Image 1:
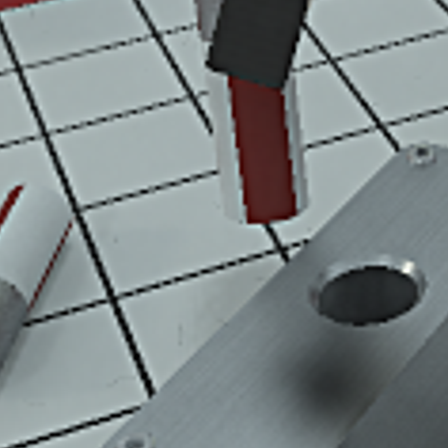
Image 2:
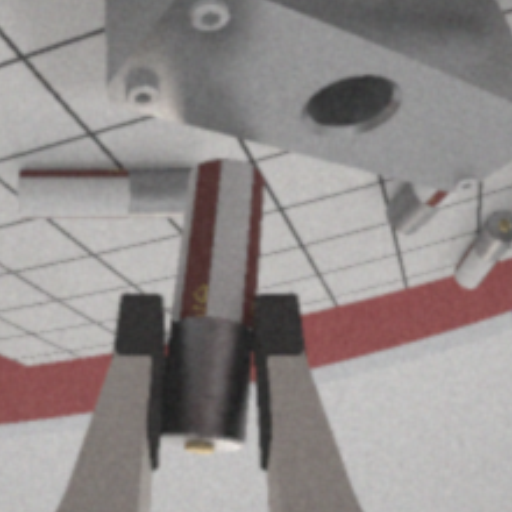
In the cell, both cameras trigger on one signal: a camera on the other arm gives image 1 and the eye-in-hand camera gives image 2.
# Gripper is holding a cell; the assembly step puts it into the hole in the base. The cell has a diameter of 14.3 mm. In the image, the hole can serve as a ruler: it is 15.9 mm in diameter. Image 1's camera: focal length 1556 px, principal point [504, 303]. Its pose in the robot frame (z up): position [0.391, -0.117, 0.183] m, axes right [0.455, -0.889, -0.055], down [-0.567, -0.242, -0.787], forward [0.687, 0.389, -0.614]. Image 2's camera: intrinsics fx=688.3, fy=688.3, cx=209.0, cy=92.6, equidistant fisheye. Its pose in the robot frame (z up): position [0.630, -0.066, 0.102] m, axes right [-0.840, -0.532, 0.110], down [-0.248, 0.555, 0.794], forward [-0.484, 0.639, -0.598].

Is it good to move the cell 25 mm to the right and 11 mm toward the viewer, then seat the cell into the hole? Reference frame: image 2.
No. Tilt the cell's back end 11° to the right and 4° away from the viewer, pivoting on its tip. Then make that move, and guide it straight in.
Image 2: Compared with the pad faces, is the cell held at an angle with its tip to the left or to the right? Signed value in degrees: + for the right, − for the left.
6
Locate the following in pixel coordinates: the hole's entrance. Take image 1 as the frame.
[367, 288]
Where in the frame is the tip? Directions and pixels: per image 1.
[266, 209]
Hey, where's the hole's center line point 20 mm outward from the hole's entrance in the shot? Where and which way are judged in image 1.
[353, 182]
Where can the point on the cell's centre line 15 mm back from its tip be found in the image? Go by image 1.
[256, 124]
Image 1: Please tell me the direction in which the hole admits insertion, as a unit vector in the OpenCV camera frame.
[0.05, 0.79, 0.61]
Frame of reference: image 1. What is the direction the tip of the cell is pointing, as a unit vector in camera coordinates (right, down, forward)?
[0.05, 0.90, 0.44]
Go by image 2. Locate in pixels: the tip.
[227, 177]
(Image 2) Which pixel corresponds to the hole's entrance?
[352, 108]
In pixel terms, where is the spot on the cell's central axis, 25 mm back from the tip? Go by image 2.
[215, 301]
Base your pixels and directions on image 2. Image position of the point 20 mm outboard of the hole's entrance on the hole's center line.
[379, 208]
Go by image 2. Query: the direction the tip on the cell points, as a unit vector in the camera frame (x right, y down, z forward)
[0.10, -0.78, 0.62]
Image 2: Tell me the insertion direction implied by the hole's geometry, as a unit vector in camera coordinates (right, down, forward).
[-0.11, -0.79, 0.60]
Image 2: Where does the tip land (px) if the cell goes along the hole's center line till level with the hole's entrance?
[225, 168]
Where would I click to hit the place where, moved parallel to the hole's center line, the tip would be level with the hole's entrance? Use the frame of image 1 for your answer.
[268, 219]
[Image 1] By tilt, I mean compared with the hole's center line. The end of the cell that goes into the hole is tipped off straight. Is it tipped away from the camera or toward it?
toward
